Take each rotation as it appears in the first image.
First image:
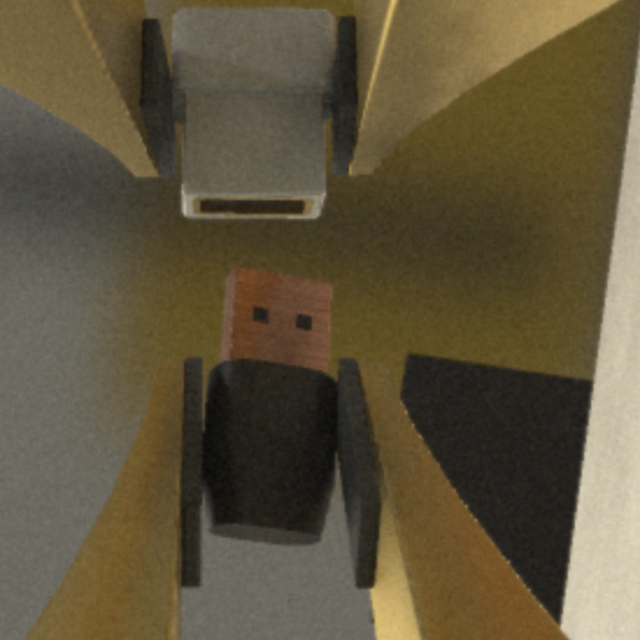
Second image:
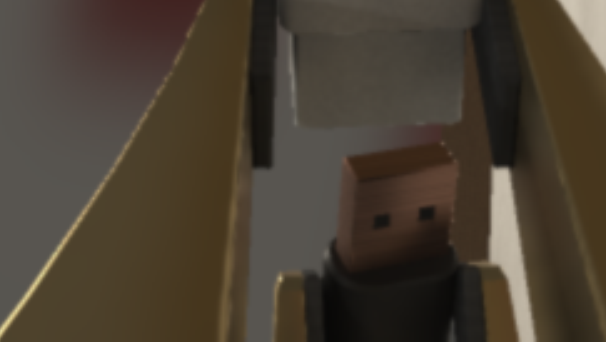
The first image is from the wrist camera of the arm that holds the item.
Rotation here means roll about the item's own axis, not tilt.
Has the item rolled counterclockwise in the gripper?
No

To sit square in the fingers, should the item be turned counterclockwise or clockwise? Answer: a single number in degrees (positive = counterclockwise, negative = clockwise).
15.6

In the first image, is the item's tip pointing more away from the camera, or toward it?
Away
